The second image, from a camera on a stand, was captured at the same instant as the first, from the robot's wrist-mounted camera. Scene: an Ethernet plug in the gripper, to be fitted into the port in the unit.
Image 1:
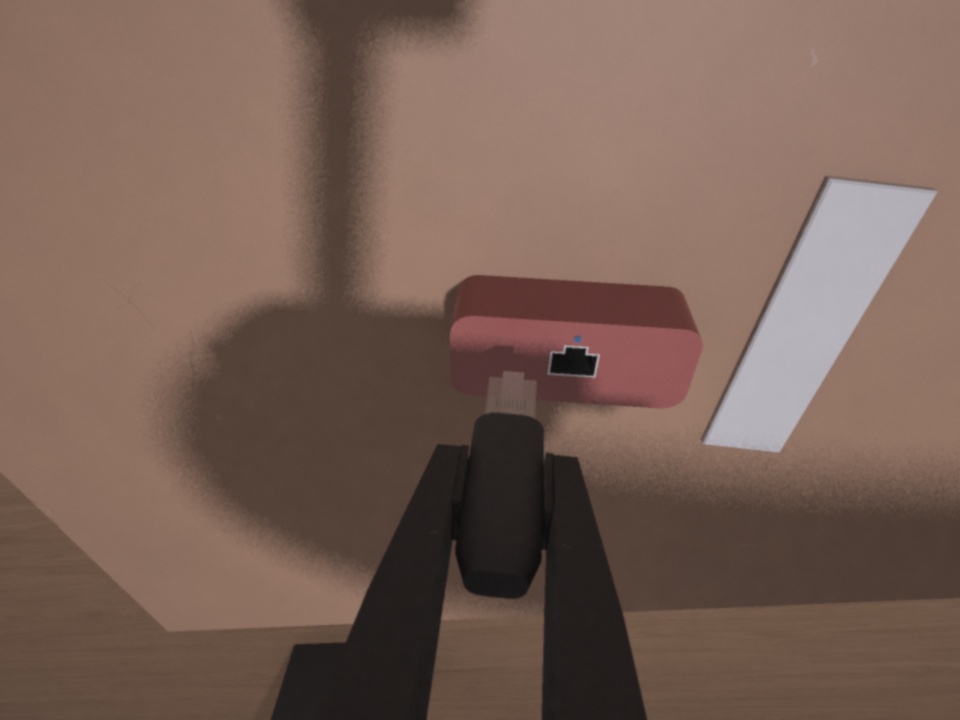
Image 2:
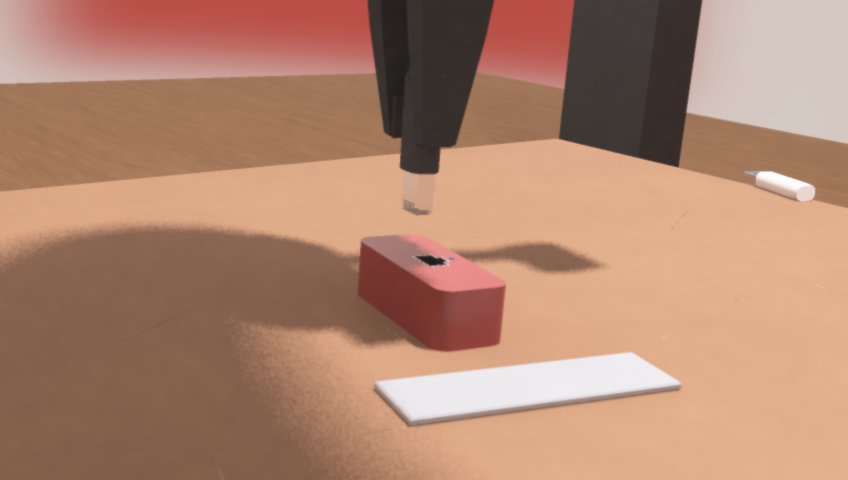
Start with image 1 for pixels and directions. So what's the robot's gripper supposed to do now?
Move the Ethernet plug 15.9 mm right and 3.9 mm to the far side. Then slide it straight in.
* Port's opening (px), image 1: [573, 364]
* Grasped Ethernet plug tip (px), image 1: [512, 388]
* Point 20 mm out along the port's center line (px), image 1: [578, 416]
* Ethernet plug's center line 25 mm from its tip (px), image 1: [505, 463]
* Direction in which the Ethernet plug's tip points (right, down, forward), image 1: [0.10, -0.61, 0.79]
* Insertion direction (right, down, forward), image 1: [0.06, -0.62, 0.78]
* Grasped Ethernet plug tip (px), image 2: [416, 211]
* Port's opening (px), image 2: [430, 260]
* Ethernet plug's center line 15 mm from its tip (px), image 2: [419, 170]
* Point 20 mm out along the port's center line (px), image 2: [434, 205]
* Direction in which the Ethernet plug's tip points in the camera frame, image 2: [-0.07, 0.97, 0.23]
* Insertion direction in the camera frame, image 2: [-0.07, 0.96, 0.27]
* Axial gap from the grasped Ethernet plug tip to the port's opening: 13.5 mm
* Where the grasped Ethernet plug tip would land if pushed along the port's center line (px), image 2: [413, 247]
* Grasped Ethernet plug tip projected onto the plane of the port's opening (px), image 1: [513, 355]

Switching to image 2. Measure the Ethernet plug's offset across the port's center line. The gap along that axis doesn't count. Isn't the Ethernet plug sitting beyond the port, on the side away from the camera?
Yes
